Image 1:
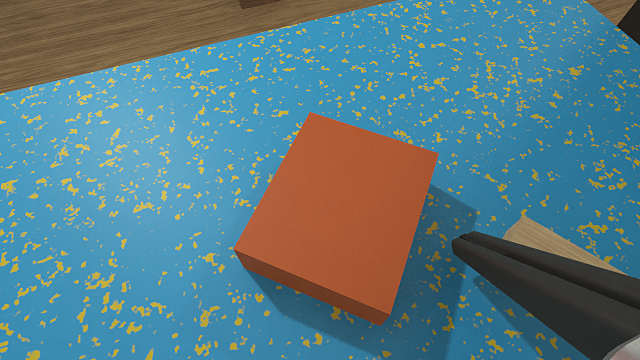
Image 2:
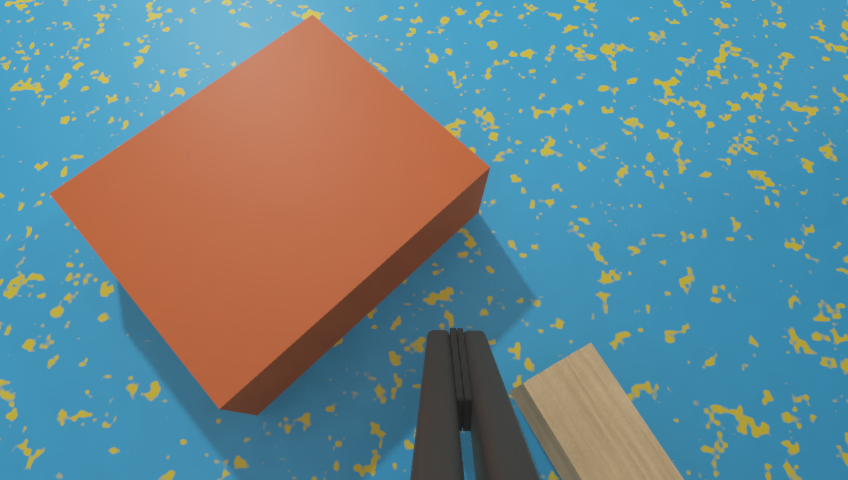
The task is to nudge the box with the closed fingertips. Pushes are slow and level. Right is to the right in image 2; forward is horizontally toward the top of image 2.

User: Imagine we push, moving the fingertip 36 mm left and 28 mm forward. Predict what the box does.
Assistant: It slides along with almost no turn.

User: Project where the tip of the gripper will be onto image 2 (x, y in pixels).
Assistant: (335, 247)

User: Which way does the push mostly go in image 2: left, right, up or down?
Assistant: left
